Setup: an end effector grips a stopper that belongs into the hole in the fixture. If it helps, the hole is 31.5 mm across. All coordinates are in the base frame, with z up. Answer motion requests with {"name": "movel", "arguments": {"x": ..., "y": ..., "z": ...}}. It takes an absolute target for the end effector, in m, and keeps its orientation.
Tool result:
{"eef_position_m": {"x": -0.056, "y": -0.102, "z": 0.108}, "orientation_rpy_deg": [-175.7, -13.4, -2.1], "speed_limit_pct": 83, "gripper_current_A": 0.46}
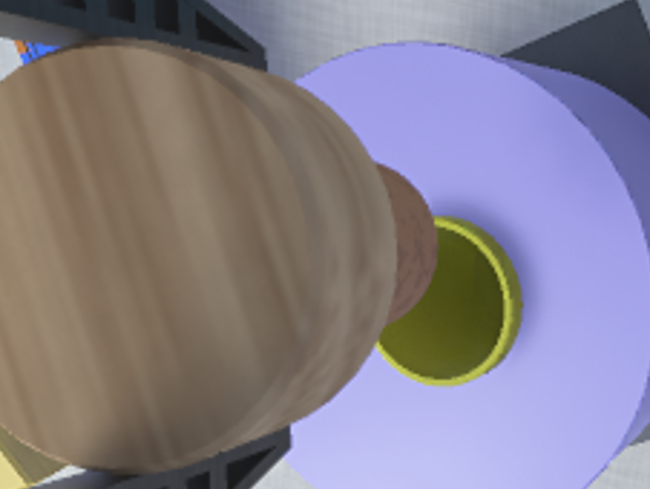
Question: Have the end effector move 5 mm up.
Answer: {"name": "movel", "arguments": {"x": -0.056, "y": -0.102, "z": 0.113}}
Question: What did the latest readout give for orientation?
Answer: [-175.7, -13.4, -2.1]
